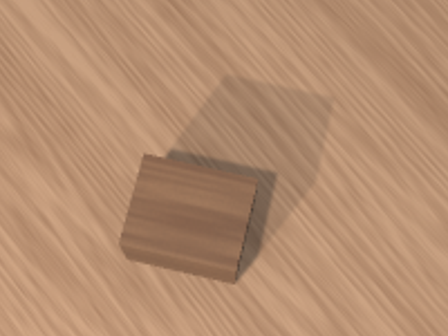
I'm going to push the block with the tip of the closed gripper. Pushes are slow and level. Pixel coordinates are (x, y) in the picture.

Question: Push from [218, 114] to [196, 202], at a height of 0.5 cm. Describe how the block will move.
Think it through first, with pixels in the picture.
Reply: In the picture, it goes mostly down.
The center of mass is at [190, 220].
The push's line passes through the center of mass.
Pushing down, through the center of mass, slides it with almost no turn.
Answer: It slides along with almost no turn.
